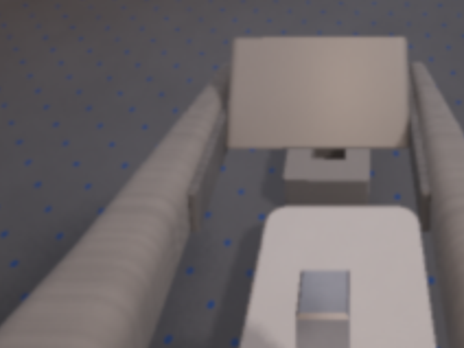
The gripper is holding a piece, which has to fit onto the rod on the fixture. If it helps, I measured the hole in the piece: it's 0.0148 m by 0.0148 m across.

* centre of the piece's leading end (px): x=322, y=140
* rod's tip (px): x=323, y=290
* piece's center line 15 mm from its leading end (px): x=323, y=68
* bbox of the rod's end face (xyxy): [298, 270, 346, 313]
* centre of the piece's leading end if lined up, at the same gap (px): x=321, y=142
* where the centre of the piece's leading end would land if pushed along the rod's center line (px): x=324, y=288
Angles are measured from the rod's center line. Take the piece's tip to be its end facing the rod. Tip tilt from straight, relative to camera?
33° toward the camera.
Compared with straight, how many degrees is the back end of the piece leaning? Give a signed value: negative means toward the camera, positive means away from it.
+33°
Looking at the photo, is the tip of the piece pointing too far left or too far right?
It's pointing too far left.
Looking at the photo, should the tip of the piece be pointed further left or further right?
It should be pointed further right.
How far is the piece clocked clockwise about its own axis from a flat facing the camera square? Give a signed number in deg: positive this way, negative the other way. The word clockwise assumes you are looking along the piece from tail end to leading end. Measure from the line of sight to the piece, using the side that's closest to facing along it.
+3
